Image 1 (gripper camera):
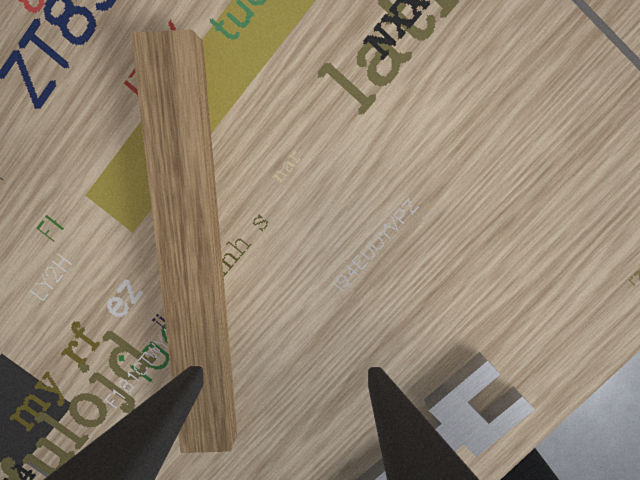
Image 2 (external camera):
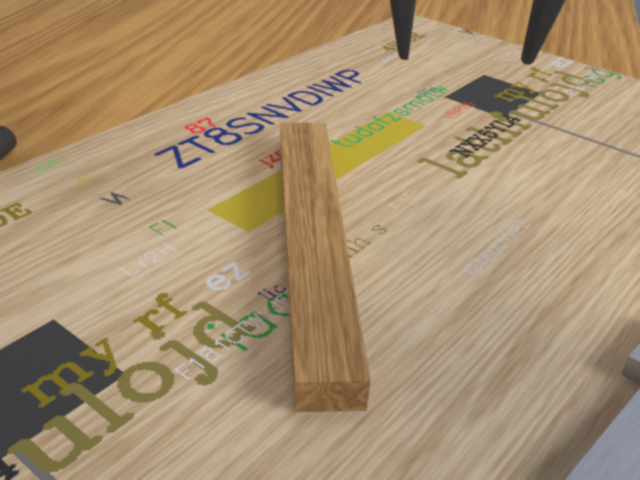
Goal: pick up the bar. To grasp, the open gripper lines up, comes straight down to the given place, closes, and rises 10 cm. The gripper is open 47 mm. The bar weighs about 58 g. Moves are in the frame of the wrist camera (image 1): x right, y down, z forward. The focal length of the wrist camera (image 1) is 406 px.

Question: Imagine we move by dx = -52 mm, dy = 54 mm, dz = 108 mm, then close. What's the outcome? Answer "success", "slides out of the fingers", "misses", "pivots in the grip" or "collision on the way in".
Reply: success

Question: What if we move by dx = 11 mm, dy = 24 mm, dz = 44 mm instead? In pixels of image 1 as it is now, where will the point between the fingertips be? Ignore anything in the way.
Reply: (323, 399)

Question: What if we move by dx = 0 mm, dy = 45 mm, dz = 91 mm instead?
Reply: (300, 403)
